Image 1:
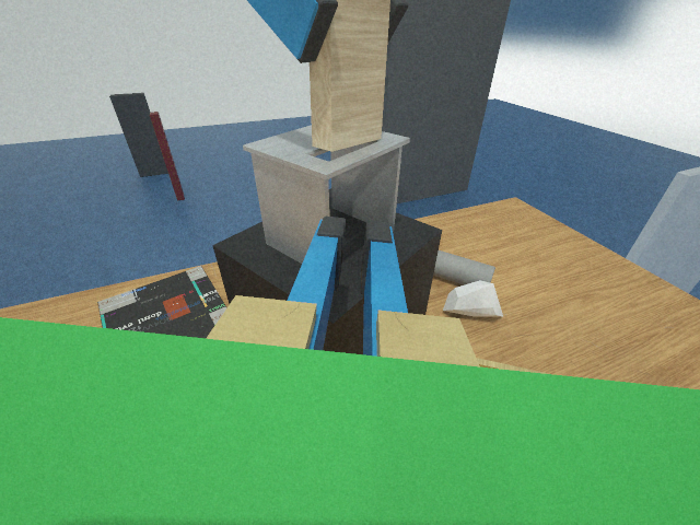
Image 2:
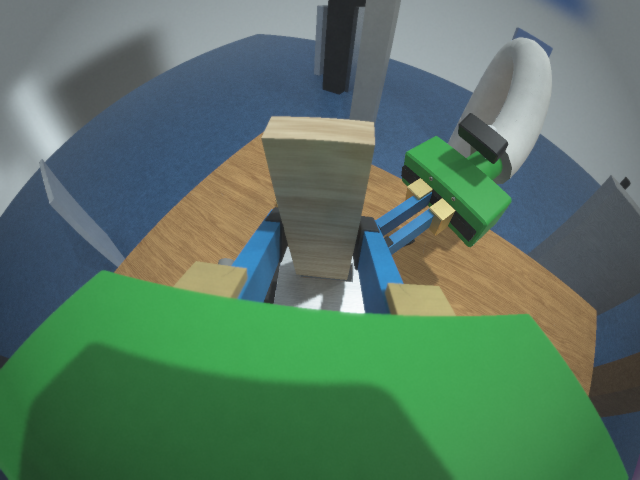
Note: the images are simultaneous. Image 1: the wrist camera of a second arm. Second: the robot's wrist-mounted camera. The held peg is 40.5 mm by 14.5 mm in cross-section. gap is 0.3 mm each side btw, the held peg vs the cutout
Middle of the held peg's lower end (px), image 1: [348, 142]
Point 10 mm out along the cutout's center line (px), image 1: [344, 128]
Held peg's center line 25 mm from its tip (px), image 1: [349, 92]
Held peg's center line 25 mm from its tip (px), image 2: [322, 255]
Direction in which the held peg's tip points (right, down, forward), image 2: [0.02, 0.49, 0.87]
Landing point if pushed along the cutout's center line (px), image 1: [348, 145]
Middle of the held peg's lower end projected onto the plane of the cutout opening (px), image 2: [322, 269]

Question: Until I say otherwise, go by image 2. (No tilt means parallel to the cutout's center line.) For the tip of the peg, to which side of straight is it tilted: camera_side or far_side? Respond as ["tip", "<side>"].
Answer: ["tip", "far_side"]

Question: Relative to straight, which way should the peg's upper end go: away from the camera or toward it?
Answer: Its upper end should go away from the camera.

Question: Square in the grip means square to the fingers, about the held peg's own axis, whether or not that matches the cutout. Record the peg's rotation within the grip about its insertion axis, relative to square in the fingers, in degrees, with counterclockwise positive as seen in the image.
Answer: -2°

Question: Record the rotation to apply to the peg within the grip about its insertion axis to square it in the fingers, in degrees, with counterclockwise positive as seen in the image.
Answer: +2°
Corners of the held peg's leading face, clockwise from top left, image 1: [312, 146], [362, 134], [381, 138], [331, 151]

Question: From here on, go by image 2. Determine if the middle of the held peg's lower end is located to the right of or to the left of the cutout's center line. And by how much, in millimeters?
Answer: 3.6 mm left

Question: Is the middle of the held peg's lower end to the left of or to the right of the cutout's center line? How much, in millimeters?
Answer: 3.6 mm left
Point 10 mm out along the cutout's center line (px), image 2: [327, 264]
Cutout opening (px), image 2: [326, 270]
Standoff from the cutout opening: 1.7 mm

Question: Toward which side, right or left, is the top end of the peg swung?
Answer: left

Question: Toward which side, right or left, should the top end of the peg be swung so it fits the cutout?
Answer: right
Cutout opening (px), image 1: [344, 147]
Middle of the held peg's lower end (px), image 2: [322, 268]
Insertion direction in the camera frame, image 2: [-0.05, 0.52, 0.86]
